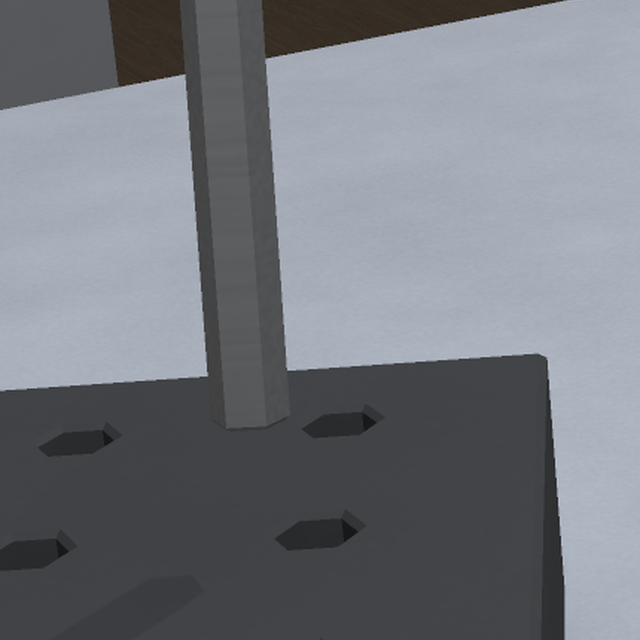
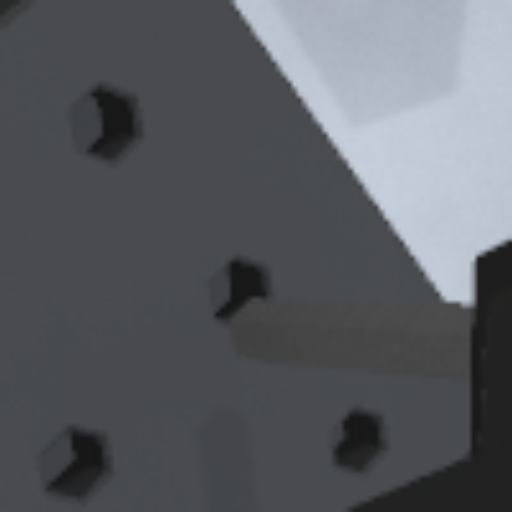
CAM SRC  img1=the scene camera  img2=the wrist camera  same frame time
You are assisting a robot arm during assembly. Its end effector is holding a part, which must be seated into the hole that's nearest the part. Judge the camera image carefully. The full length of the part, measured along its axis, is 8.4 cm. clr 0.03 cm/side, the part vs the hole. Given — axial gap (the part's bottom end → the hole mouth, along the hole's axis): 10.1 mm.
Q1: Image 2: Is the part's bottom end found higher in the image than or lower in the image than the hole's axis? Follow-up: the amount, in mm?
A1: 3.4 mm lower

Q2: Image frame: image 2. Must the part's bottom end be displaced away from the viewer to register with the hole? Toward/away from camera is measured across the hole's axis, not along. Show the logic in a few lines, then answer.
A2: Image 2: leading end at (256, 330), hole at (241, 293)
Image 1: leading end at (250, 421), hole at (316, 529)
Let g be the gap along the axis, d the offset away from image 2's camera, and s the offset downward in image 2
s ≈ 3.4 mm
In image 2 it looks 2.2 mm out along the axis: 0.52 g + 0.86 d - 0.02 s = 2.2
In image 1 it looks 9.9 mm out along the axis: 0.91 g - 0.38 d - 0.19 s = 9.9
Solving: g = 10.1 mm, d = -3.5 mm
Final answer: yes

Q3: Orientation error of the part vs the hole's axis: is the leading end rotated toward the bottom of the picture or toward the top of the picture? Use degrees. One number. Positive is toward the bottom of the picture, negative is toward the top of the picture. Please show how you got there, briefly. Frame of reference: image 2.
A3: Leading end at (256, 330)
30 mm back along its center line: (416, 340)
If it were straight, that would be at (433, 372)
The difference has a component of 27.8 px toward the top of the picture
At about 11.47 px/mm, that's 27.8 / 11.47 = 2.4 mm
Its back end leans asin(2.4 / 30) = 5° that way, so its leading end points toward the bottom of the picture
Final answer: 5

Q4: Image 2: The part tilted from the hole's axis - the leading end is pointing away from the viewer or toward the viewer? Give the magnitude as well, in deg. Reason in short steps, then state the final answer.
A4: Leading end at (256, 330)
30 mm back along its center line: (416, 340)
If it were straight, that would be at (433, 372)
The difference has a component of 22.3 px toward the viewer
At about 9.05 px/mm, that's 22.3 / 9.05 = 2.5 mm
Its back end leans asin(2.5 / 30) = 5° that way, so its leading end points away from the viewer
Final answer: 5 degrees away

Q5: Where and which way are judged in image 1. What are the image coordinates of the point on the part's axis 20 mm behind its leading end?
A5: (234, 196)

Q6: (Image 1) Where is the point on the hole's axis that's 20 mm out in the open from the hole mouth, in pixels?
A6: (293, 315)

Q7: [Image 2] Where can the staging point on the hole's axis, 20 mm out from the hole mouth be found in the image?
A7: (345, 315)

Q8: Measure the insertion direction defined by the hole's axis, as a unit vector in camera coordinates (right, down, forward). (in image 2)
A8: [-0.64, -0.09, 0.76]

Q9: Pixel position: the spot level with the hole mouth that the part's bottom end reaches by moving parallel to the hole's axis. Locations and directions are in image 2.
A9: (206, 318)

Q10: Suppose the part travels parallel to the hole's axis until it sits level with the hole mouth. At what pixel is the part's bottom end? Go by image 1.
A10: (262, 528)
